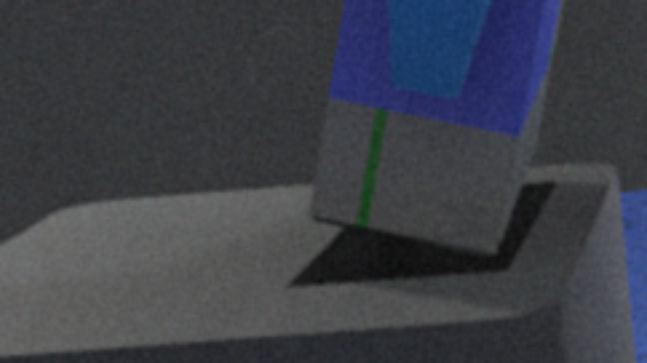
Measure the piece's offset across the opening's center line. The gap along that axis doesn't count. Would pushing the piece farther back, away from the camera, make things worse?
Yes

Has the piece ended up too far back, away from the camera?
Yes

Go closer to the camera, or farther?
Closer.

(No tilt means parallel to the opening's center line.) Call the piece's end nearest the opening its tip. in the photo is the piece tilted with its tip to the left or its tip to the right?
left

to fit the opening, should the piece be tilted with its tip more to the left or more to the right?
right

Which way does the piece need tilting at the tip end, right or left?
Right

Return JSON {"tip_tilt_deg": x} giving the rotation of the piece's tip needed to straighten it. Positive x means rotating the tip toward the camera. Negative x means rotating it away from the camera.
{"tip_tilt_deg": 6}

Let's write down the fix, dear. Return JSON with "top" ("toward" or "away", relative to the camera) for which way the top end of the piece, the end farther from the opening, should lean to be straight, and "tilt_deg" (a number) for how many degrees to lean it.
{"top": "away", "tilt_deg": 6}
